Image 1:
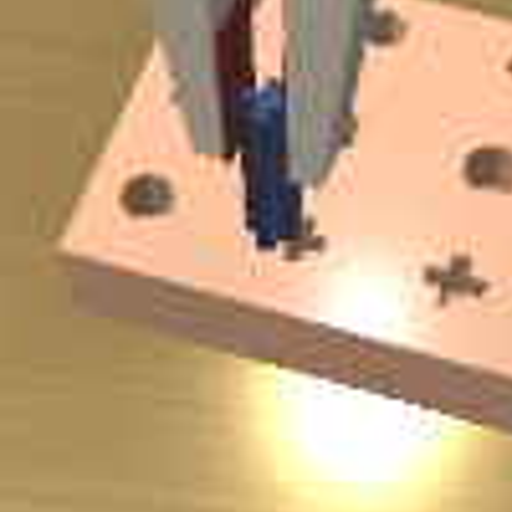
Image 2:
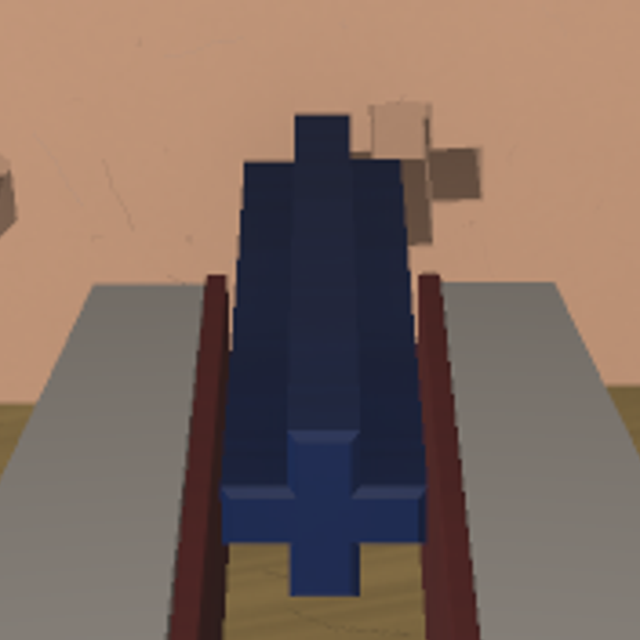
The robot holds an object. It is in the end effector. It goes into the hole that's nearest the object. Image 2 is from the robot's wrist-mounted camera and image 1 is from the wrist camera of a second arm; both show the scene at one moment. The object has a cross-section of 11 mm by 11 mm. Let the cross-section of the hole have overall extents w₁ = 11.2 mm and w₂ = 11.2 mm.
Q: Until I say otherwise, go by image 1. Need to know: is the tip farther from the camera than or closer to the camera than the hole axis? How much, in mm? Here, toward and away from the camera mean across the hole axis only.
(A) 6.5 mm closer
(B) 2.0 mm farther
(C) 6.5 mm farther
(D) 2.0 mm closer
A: B
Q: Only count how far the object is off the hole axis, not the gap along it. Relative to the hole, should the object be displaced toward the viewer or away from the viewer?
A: Toward the viewer
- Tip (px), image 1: (273, 230)
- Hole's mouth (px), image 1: (299, 238)
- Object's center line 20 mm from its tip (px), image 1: (271, 170)
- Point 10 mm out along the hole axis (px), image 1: (298, 209)
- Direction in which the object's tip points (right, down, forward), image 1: [-0.02, 0.41, 0.91]
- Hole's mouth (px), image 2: (403, 177)
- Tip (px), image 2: (322, 181)
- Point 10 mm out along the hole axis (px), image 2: (407, 244)
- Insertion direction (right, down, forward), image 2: [0.03, -0.49, 0.87]
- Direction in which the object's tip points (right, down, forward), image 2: [0.02, -0.49, 0.87]
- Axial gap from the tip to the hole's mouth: 0.2 mm
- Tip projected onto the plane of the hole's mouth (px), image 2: (322, 180)
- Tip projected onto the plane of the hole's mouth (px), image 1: (273, 231)
